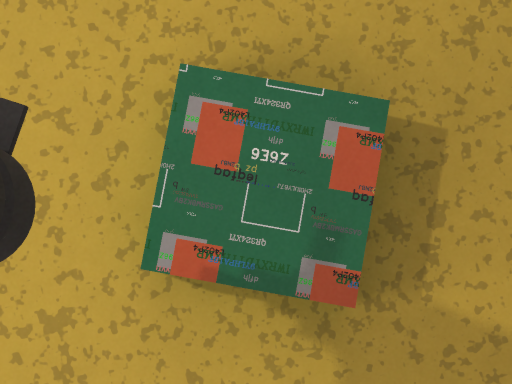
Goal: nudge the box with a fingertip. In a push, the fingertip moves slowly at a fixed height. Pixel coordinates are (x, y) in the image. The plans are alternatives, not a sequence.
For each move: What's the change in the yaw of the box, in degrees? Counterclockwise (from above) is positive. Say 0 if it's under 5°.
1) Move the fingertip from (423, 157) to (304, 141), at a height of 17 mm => 15
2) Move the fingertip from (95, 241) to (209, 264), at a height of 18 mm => 20
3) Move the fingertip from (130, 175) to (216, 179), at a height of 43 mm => 0
